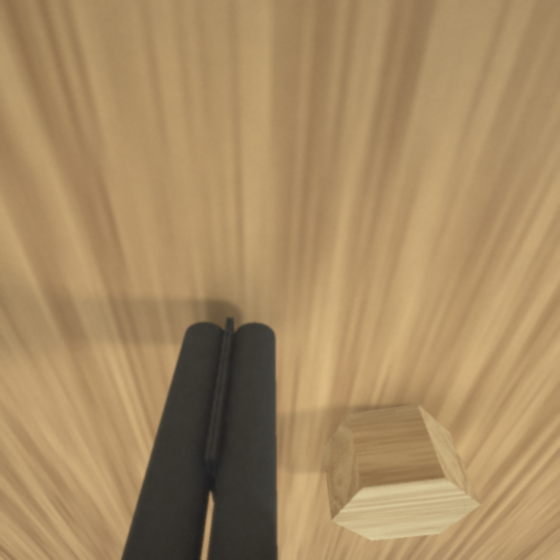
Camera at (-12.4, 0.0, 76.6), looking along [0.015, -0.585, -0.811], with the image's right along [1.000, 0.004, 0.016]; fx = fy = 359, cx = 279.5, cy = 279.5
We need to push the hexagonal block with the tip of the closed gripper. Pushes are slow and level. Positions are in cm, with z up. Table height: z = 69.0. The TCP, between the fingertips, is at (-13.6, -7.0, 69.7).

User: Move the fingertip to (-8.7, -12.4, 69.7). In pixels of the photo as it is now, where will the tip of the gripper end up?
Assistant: (378, 447)

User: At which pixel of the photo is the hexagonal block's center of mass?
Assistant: (393, 473)

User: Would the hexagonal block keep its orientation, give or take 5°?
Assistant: Yes

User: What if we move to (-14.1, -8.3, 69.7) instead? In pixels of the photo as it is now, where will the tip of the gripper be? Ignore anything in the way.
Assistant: (215, 374)

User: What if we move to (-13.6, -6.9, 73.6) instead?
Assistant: (211, 494)

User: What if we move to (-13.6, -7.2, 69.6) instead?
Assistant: (232, 346)
